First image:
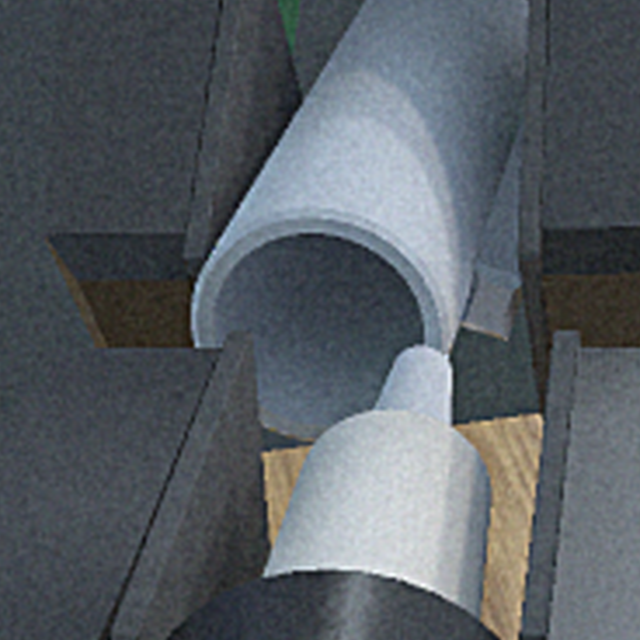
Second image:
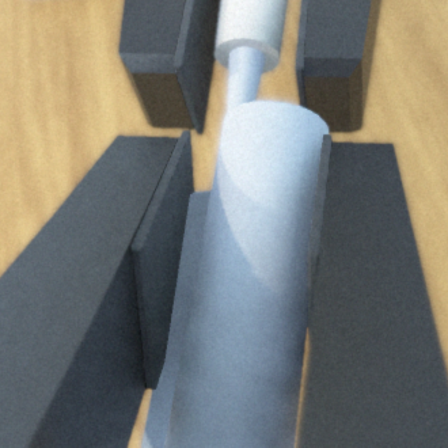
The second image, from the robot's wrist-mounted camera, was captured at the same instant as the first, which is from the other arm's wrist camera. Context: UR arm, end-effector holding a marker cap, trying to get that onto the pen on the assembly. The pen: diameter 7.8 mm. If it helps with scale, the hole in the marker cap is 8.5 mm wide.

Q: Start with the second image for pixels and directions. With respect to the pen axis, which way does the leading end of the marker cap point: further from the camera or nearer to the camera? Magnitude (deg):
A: Nearer, 4°
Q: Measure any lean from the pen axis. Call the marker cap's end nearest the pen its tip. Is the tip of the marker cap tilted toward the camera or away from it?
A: toward
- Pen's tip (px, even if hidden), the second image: (238, 127)
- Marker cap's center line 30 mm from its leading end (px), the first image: (434, 78)
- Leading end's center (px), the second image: (276, 124)
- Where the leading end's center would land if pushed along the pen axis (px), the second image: (277, 120)
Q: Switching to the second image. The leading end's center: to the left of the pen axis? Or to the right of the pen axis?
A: Right
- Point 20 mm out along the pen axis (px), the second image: (211, 325)
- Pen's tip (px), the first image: (422, 371)
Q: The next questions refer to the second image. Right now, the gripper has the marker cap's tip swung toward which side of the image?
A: Right
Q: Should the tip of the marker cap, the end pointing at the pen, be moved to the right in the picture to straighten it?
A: No
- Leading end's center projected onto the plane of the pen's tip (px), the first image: (317, 337)
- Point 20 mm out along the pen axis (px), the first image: (469, 160)
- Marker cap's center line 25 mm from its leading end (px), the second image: (238, 390)
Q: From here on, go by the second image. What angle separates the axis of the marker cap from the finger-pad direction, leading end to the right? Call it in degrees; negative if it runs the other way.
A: 3
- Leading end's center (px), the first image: (318, 330)
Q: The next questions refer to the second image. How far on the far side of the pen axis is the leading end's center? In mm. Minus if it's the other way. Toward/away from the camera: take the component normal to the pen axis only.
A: -2
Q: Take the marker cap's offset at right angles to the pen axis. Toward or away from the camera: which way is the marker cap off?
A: Toward the camera
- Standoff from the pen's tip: 0 mm
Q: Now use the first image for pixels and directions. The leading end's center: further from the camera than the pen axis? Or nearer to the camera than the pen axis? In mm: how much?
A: 0 mm
